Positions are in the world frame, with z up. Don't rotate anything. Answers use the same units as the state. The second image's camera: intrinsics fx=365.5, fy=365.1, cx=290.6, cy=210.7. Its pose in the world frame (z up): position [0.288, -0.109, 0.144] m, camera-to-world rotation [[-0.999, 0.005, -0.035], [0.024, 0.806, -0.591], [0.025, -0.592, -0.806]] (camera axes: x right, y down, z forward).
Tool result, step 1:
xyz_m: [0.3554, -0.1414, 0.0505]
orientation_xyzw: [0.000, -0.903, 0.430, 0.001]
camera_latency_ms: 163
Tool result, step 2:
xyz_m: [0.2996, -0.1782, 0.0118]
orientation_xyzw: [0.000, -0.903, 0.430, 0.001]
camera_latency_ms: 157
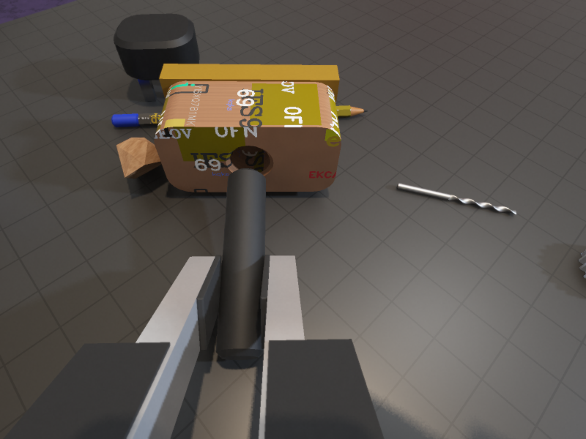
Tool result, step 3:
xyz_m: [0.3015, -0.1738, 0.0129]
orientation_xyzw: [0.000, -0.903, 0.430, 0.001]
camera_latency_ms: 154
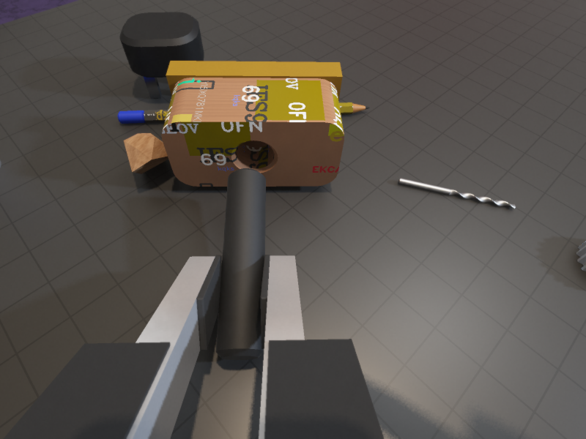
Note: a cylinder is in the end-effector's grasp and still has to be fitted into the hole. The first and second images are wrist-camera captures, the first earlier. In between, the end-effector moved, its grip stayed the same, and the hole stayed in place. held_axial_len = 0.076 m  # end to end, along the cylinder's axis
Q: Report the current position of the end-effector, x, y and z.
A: [0.3015, -0.1738, 0.0129]
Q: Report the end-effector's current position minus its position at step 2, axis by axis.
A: [0.0019, 0.0044, 0.0011]
